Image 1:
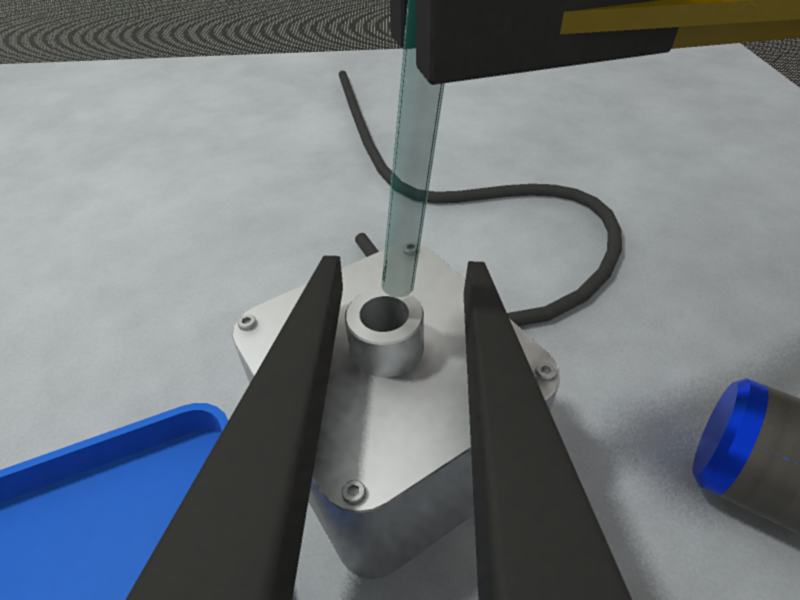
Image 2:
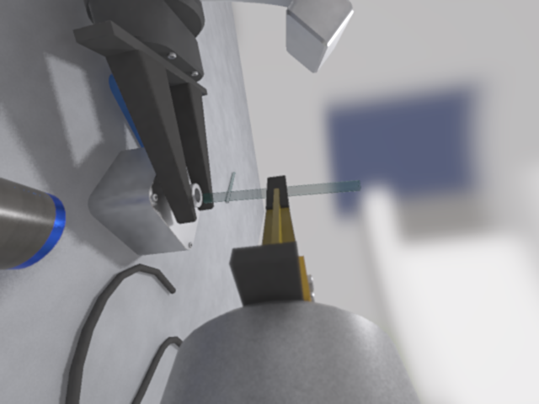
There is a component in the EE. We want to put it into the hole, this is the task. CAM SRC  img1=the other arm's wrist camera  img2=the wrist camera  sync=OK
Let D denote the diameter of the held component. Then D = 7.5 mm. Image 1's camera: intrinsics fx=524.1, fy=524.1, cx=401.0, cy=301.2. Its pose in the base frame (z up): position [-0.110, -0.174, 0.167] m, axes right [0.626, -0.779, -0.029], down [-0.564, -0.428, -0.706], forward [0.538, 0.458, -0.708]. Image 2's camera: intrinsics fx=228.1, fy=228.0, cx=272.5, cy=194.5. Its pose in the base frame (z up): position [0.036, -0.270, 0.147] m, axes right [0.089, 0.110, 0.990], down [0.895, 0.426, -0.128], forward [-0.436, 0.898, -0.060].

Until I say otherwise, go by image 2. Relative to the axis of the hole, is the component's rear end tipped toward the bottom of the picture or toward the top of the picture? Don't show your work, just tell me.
down

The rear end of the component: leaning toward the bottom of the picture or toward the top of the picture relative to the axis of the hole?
down
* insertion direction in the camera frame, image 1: [0.03, 0.71, 0.71]
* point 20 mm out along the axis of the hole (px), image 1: (379, 247)
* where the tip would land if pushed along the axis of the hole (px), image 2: (196, 199)
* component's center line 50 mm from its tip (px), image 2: (267, 193)

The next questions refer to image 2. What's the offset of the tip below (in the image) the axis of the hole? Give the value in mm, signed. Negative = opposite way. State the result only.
3.1

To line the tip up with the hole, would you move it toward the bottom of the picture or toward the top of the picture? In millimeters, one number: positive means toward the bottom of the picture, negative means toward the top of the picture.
-3.1

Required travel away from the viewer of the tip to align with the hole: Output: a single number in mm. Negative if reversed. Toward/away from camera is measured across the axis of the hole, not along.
2.8

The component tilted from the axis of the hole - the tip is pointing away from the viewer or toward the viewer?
away
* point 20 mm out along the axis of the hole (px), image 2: (222, 192)
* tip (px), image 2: (204, 198)
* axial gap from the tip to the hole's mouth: 6.4 mm
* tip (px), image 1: (397, 286)
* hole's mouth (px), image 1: (384, 313)
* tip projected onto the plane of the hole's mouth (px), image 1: (398, 305)
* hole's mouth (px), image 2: (197, 195)
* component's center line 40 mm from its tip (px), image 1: (417, 121)
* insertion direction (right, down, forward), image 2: [-0.99, 0.13, 0.06]

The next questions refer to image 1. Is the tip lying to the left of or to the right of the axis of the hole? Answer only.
right
